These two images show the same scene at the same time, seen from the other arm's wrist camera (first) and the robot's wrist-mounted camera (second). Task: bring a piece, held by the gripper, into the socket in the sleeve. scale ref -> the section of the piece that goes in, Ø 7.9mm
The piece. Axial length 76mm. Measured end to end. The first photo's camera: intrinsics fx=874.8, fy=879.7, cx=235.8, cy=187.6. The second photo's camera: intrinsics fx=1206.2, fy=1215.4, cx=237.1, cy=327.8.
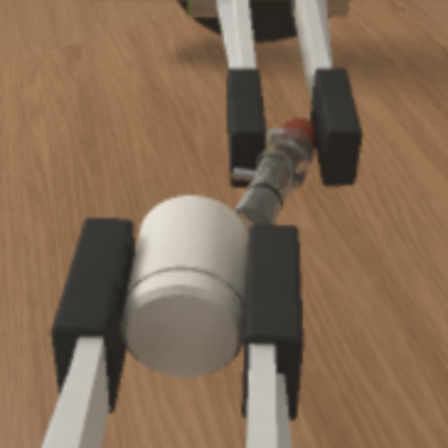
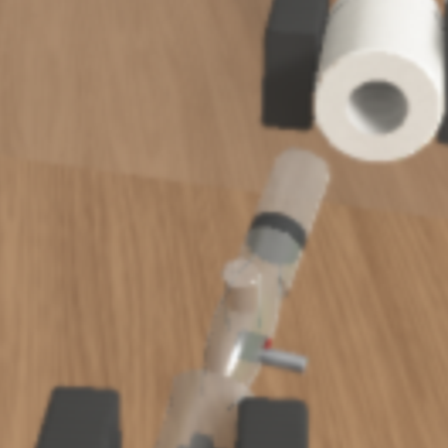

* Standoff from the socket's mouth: 10.5 mm
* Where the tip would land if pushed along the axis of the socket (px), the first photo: [248, 261]
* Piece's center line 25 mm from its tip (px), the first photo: [271, 186]
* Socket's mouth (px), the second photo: [377, 108]
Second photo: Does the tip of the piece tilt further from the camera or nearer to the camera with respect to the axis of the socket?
Nearer
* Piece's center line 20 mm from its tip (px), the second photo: [260, 280]
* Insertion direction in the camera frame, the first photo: [-0.03, 0.55, -0.83]
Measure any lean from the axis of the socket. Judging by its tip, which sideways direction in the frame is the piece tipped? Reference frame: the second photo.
Right
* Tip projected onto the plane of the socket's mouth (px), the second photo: [309, 128]
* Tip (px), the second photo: [302, 167]
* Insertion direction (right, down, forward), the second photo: [0.14, -0.64, 0.75]
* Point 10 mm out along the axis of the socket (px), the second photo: [373, 145]
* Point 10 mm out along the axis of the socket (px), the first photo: [198, 205]
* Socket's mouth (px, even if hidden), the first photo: [194, 239]
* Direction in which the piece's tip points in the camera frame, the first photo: [-0.19, 0.29, -0.94]
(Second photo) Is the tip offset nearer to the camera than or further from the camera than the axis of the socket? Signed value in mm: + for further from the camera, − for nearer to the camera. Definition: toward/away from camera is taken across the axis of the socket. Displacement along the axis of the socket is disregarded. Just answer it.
4.7
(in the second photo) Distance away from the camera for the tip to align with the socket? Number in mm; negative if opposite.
-4.7
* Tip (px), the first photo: [250, 225]
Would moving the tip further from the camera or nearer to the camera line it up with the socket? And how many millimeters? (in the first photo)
3.9 mm nearer
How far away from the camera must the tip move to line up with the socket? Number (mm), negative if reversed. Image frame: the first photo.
-3.9
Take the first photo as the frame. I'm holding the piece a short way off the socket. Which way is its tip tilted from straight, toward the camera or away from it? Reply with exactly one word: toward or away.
toward
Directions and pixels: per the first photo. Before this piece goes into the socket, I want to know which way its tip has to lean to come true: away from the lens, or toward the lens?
Away from the lens
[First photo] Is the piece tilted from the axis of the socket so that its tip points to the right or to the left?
Left
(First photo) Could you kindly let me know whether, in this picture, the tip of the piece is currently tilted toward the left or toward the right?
The tip is tilted toward the left.
